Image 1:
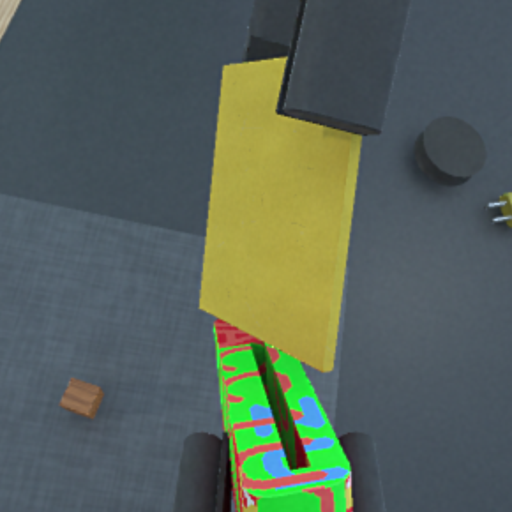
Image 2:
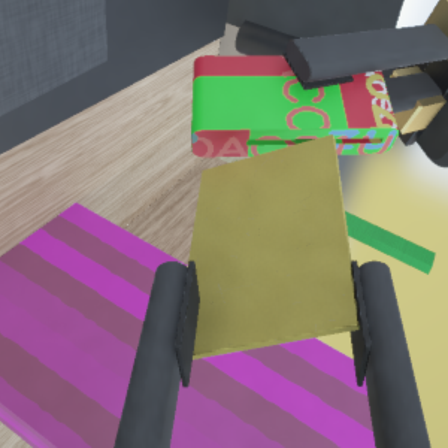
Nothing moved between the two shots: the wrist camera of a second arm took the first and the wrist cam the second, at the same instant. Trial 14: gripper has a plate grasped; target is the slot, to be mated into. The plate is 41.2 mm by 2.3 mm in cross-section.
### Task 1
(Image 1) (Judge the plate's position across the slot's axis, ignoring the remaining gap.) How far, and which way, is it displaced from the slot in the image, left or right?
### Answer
2.4 mm left

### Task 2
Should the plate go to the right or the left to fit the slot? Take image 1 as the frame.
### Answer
It should go to the right.

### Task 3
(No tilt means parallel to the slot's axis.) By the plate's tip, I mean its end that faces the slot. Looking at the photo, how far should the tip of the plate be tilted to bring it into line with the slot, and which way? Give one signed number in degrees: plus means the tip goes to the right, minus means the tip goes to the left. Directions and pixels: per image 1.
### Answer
11°

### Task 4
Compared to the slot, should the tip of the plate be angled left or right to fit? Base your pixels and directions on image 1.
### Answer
Right.

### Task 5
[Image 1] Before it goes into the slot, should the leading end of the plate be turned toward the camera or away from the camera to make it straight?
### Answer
away

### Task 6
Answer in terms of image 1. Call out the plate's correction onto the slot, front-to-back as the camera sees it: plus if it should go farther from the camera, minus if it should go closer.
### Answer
-15.0 mm
